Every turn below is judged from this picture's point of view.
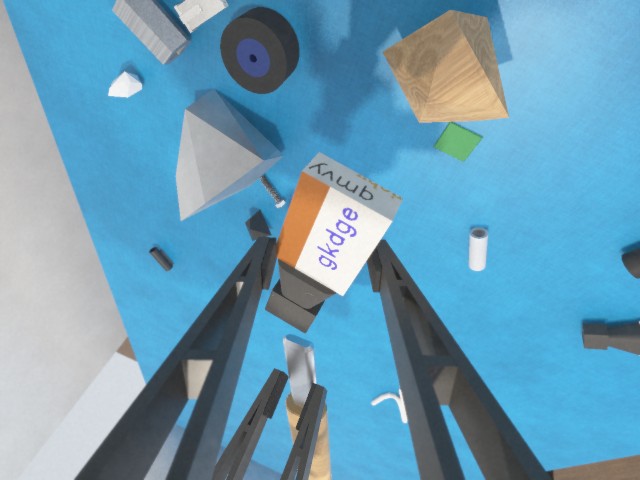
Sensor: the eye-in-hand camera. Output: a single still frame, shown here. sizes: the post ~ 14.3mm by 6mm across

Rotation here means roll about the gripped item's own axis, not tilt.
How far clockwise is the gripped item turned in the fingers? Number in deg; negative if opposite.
+23
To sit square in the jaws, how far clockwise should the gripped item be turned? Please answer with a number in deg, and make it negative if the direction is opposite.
-23
